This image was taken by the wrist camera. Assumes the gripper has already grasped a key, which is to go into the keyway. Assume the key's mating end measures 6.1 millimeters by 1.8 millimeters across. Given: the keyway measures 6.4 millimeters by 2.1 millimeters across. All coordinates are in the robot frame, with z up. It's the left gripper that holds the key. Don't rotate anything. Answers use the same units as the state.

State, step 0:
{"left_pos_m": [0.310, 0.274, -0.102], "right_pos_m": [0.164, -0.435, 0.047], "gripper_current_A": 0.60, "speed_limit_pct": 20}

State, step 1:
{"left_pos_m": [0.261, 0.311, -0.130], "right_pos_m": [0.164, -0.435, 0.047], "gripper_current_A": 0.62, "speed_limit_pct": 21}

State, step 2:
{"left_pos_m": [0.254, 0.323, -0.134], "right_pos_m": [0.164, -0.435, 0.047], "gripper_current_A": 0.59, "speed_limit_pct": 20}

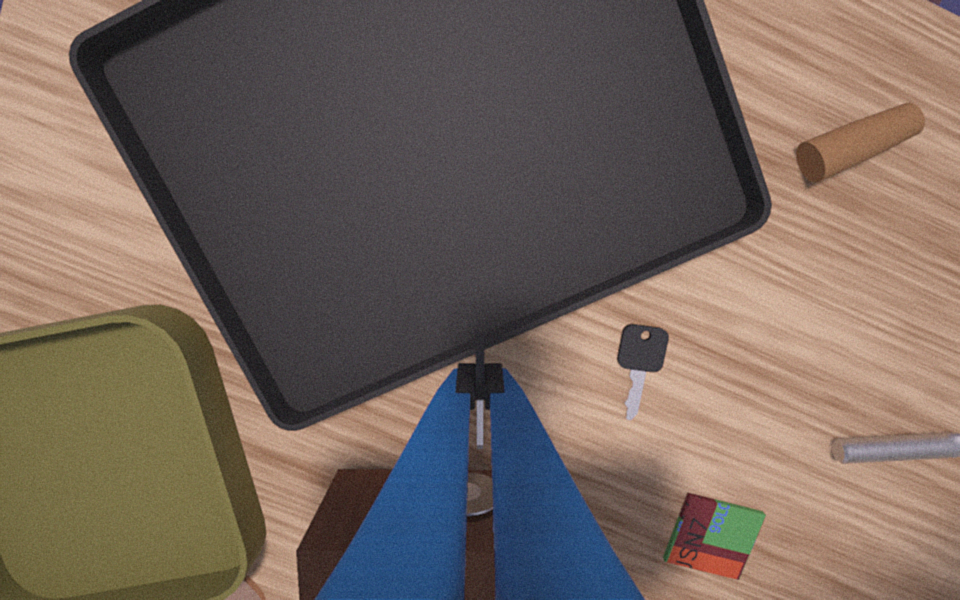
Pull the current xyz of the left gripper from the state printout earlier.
[0.254, 0.323, -0.134]
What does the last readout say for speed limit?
20%
